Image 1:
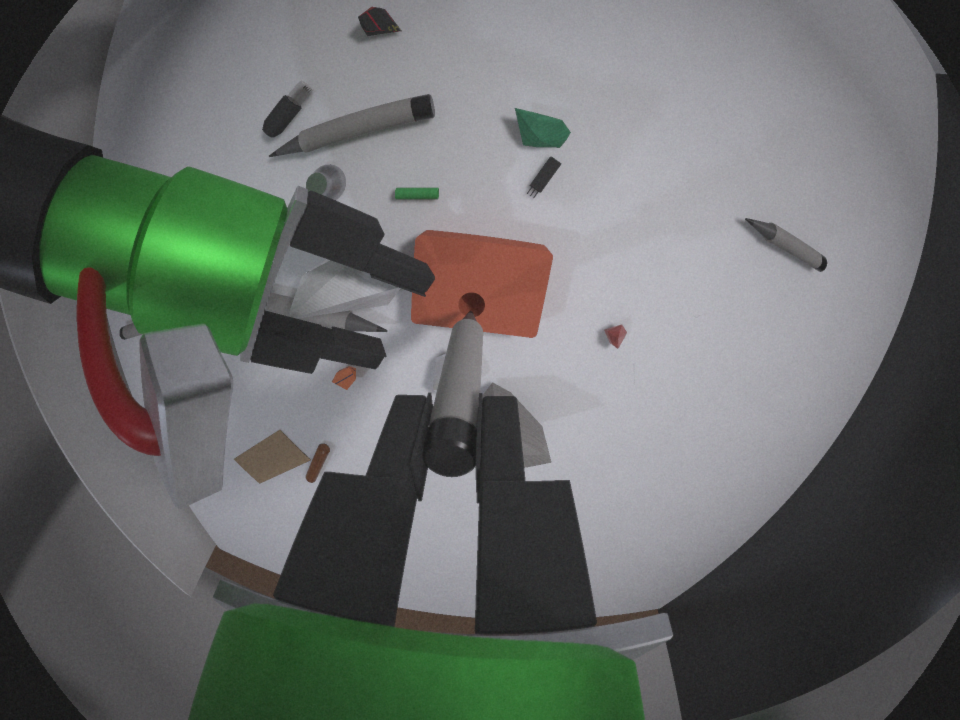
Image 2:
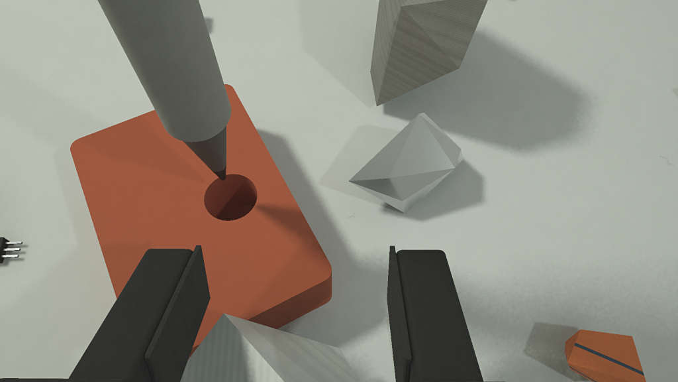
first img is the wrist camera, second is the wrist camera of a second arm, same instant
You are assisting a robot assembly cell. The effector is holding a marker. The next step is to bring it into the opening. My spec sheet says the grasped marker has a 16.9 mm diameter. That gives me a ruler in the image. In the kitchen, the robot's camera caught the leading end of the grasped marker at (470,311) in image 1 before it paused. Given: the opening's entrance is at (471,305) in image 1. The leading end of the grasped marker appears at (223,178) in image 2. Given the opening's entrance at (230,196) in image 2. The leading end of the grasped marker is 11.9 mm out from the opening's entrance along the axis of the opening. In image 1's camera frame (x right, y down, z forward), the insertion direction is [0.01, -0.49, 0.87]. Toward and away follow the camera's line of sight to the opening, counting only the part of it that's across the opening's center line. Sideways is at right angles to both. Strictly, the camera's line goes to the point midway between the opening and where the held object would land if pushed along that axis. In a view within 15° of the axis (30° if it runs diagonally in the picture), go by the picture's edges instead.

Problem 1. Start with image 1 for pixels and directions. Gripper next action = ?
It's lined up and straight, so slide it straight in.
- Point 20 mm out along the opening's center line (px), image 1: (469,316)
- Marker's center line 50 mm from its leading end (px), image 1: (465,349)
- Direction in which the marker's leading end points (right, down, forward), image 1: [0.02, -0.48, 0.88]
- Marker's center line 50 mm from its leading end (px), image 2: (174,59)
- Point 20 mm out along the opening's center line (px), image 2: (217,164)
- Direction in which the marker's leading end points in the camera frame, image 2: [-0.01, 0.48, 0.88]
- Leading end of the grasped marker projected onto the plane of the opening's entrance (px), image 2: (230,196)
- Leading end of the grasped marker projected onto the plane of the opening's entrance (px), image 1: (471,305)
